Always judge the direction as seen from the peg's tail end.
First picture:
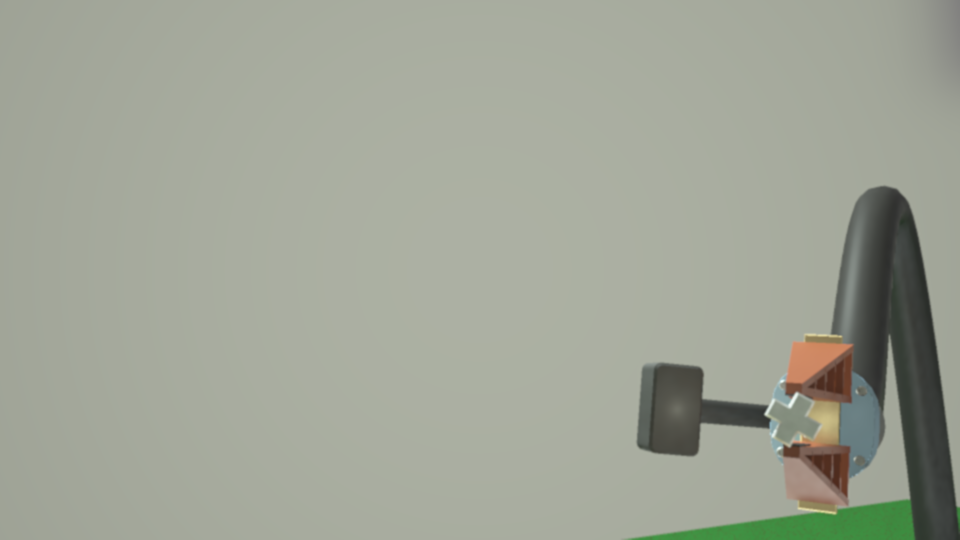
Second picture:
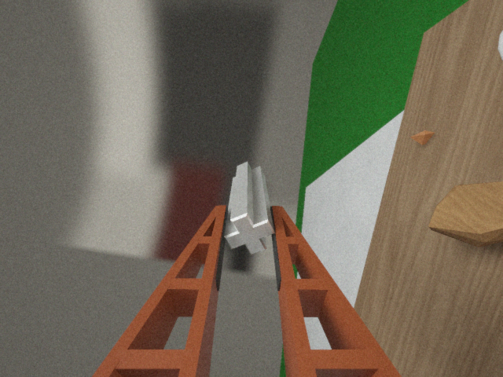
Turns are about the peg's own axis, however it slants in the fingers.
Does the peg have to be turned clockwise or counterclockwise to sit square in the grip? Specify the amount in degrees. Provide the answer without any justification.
clockwise, 25.3 degrees
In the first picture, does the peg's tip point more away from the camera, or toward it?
toward
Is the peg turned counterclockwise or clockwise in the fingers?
counterclockwise
